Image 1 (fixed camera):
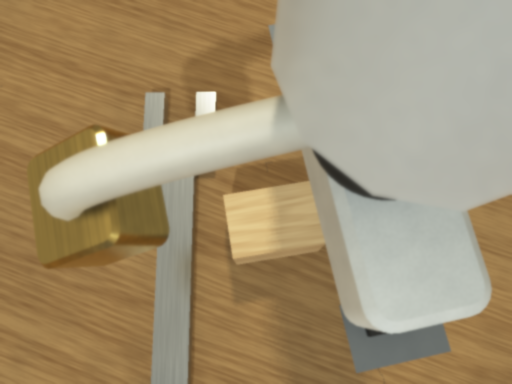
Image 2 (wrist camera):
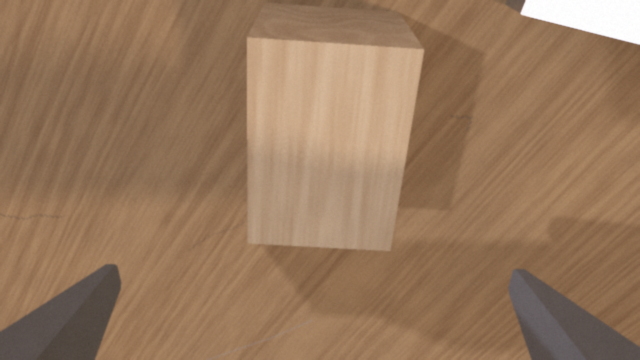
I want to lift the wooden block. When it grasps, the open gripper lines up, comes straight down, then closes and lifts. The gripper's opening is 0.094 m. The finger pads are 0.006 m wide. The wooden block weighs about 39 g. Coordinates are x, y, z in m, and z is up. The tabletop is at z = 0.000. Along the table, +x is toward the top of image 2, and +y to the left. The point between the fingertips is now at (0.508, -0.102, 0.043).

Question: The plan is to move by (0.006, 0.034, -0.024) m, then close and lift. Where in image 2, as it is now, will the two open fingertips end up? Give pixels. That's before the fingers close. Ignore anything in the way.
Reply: (20, 201) and (361, 205)

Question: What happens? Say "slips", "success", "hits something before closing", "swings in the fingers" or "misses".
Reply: hits something before closing
